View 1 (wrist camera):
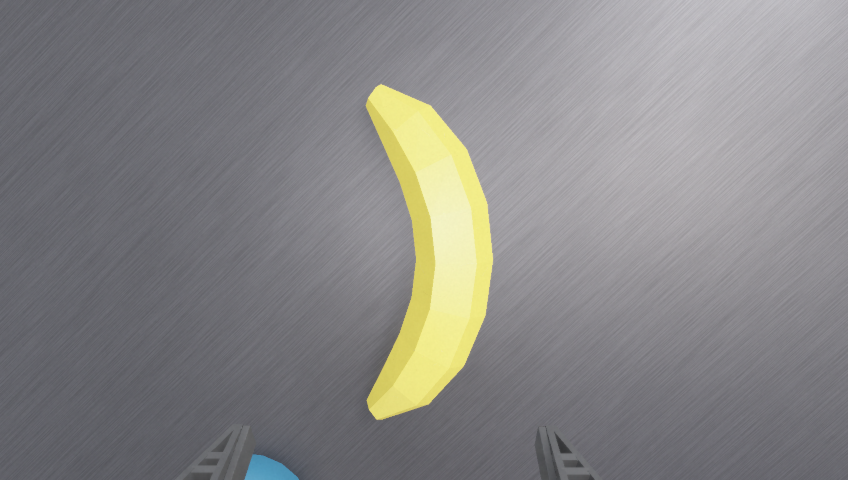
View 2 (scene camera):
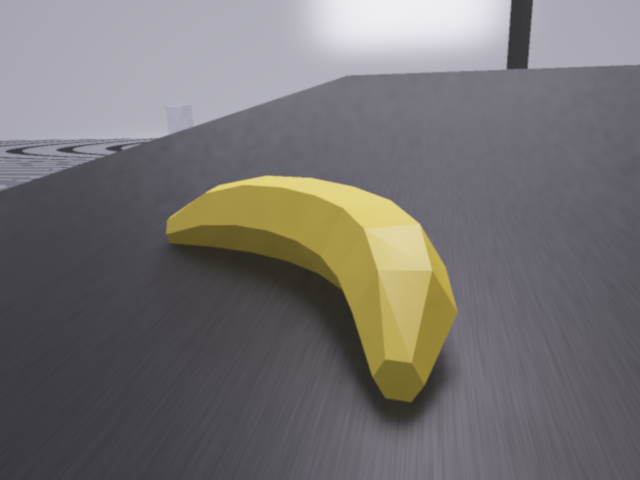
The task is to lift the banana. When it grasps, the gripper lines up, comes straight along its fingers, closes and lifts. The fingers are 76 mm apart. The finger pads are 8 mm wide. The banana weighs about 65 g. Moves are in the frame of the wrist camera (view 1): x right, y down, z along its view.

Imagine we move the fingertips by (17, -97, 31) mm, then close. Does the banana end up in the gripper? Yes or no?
No

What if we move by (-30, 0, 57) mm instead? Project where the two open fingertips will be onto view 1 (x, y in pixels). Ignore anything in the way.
(226, 375) and (423, 375)
